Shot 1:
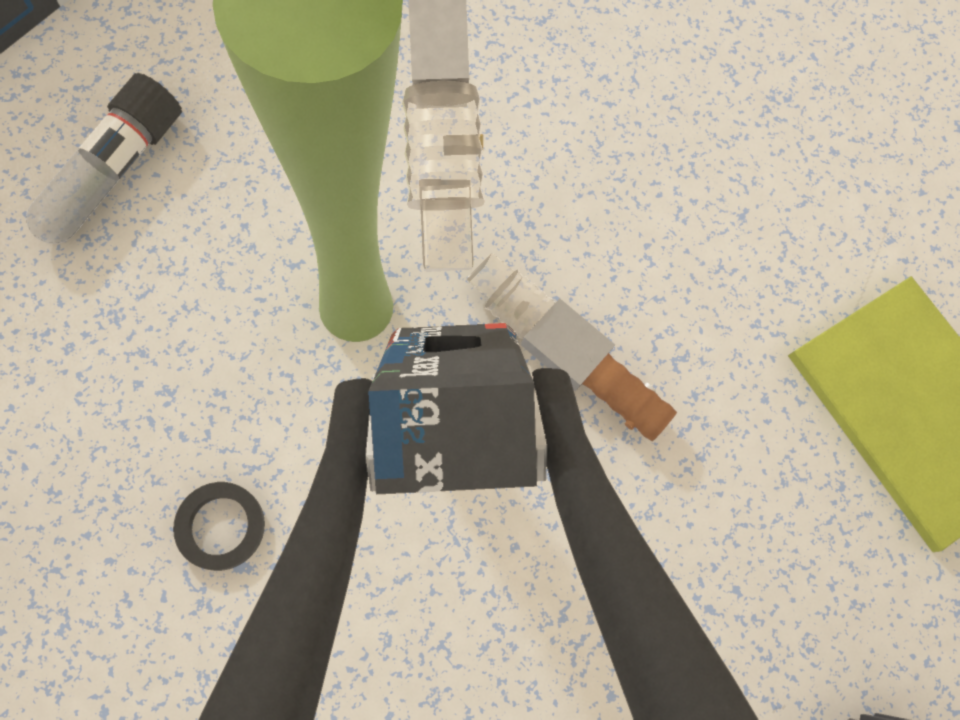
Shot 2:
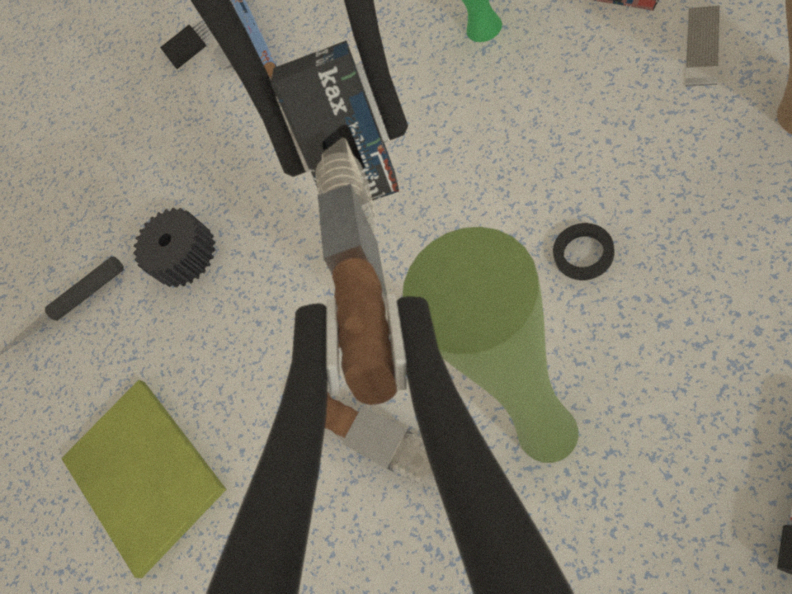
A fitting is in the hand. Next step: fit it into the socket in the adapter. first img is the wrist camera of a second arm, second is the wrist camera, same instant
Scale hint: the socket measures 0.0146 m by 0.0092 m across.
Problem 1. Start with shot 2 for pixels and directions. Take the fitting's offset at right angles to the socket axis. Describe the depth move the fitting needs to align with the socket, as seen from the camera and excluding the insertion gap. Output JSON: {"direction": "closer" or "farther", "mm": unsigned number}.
{"direction": "farther", "mm": 2}
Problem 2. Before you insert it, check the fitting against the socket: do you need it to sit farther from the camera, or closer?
Farther
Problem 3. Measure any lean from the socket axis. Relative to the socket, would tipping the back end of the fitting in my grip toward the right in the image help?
No
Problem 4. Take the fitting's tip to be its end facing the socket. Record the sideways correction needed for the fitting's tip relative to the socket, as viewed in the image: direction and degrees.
Right, 2°
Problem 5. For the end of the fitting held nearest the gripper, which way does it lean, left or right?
right
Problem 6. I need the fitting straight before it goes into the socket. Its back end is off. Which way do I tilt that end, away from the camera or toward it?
Toward the camera.
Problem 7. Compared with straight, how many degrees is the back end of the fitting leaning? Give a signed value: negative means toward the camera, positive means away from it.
+8°
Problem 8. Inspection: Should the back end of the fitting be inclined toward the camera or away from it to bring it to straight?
The back end should be inclined 8° toward the camera.
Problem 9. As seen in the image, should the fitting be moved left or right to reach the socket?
Right
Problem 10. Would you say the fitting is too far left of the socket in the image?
Yes
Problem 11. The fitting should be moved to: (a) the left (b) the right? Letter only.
b
